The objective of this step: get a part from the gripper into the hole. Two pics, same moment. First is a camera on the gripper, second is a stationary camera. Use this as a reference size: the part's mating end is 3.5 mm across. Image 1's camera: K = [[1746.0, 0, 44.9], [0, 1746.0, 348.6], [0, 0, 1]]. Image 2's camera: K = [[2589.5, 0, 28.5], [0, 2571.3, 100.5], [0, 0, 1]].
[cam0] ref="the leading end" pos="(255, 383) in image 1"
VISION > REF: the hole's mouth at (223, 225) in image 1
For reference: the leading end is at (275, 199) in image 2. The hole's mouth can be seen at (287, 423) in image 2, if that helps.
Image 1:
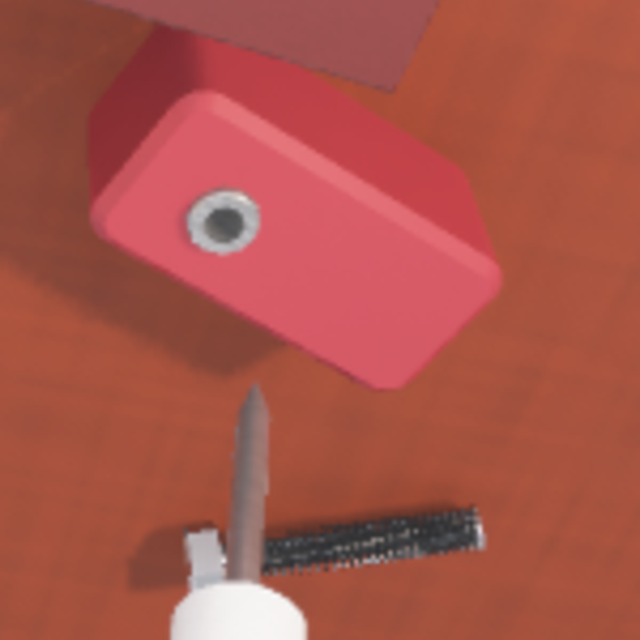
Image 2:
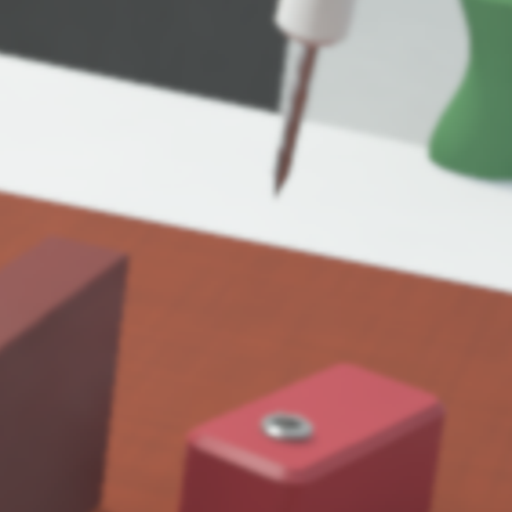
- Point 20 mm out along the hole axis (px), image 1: (237, 317)
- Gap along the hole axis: 42.1 mm
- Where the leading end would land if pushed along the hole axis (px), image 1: (223, 176)
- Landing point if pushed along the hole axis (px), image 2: (246, 419)
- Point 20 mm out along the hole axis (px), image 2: (301, 320)
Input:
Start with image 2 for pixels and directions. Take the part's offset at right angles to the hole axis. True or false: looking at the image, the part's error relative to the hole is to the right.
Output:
False
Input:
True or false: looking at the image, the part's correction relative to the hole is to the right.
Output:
True
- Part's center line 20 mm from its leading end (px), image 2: (297, 97)
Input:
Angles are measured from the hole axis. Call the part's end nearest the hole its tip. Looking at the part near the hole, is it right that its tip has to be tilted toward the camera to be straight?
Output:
Yes
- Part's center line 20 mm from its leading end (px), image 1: (246, 520)
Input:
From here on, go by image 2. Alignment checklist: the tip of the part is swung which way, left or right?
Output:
left
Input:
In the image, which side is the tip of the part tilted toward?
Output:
Left
